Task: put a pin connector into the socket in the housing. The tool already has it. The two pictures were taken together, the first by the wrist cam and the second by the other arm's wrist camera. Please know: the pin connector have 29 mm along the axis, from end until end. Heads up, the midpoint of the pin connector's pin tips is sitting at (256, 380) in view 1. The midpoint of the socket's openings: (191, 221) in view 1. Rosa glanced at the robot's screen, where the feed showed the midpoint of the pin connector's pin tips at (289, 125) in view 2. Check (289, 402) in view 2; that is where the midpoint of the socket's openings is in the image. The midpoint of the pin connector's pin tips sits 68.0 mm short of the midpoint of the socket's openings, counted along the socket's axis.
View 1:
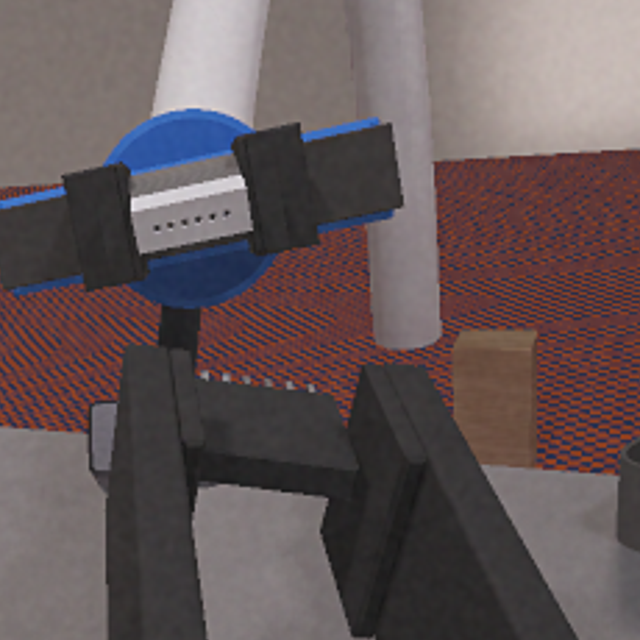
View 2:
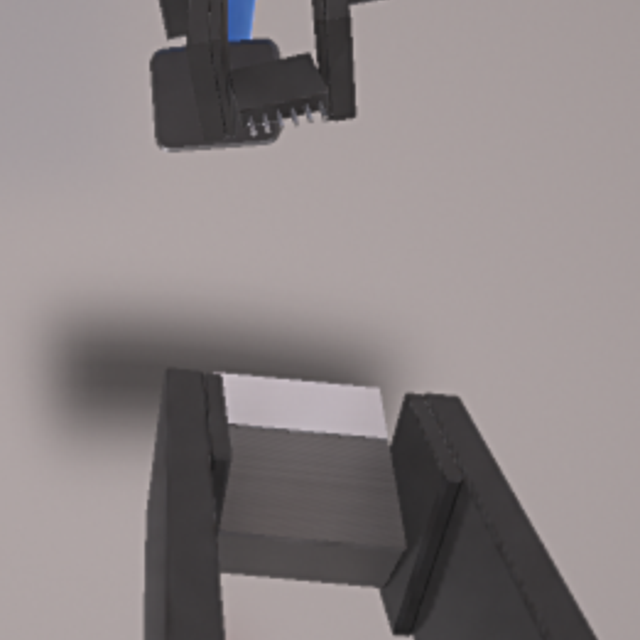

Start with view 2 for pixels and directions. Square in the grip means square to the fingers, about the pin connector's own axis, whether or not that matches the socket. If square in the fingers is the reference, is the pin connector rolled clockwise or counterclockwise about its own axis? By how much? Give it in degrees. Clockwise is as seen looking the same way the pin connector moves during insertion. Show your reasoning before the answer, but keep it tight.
Across its tip, its midline runs from (251, 134) to (327, 117)
Square in the fingers, that would run from (251, 133) to (327, 117)
So it's rolled about 1° clockwise
Answer: Clockwise, 1°
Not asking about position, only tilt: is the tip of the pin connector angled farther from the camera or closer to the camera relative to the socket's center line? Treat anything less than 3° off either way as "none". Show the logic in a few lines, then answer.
Tip at (289, 125)
20 mm back along its center line: (275, 85)
If it were straight, that would be at (283, 69)
The difference has a component of 13.9 px farther from the camera
At about 4.81 px/mm, that's 13.9 / 4.81 = 2.9 mm
Its back end leans asin(2.9 / 20) = 8° that way, so its tip points closer to the camera
Answer: Closer
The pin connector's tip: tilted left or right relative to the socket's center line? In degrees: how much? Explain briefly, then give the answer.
Tip at (289, 125)
20 mm back along its center line: (275, 85)
If it were straight, that would be at (283, 69)
The difference has a component of 9.1 px left
At about 5.29 px/mm, that's 9.1 / 5.29 = 1.7 mm
Its back end leans asin(1.7 / 20) = 5° that way, so its tip points right
Answer: Right, 5°
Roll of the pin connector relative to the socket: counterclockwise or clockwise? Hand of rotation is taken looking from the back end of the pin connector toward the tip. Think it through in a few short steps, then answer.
Across its tip, its midline runs from (251, 134) to (327, 117)
Matched to the socket, that would run from (251, 122) to (326, 128)
So it's rolled about 18° clockwise
Answer: Clockwise
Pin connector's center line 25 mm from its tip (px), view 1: (267, 457)
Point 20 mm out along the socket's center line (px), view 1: (198, 259)
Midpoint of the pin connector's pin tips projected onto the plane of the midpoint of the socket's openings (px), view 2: (320, 410)
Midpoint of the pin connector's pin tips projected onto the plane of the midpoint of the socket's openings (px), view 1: (213, 210)
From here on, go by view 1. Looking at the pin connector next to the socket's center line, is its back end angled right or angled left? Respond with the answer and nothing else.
Left
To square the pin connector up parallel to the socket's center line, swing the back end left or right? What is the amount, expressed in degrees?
Right, 2°
